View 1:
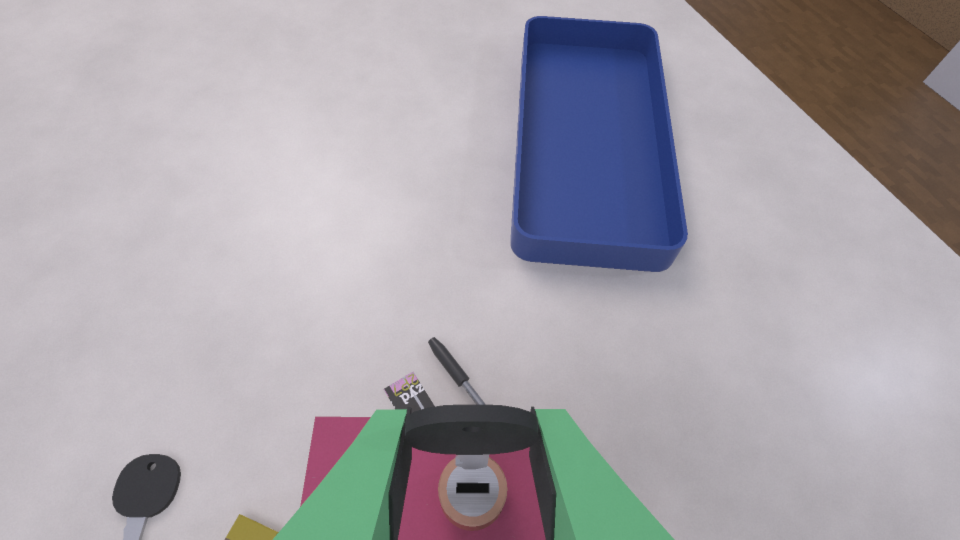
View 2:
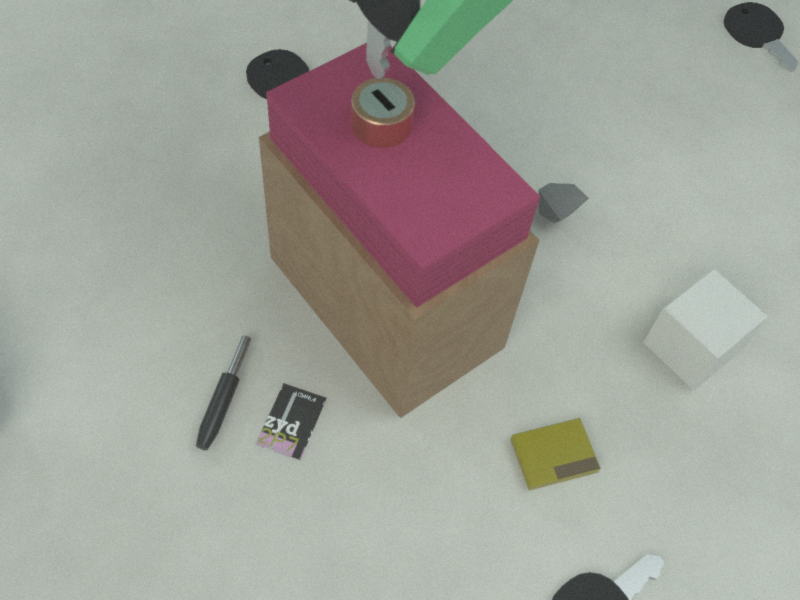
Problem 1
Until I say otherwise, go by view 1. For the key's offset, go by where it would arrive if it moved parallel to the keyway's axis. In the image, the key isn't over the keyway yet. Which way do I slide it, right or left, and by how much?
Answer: Right, 1.0 mm
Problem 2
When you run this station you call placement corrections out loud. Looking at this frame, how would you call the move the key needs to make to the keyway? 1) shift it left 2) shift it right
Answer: 2
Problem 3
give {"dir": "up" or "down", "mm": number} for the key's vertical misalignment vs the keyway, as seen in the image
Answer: {"dir": "up", "mm": 3.5}
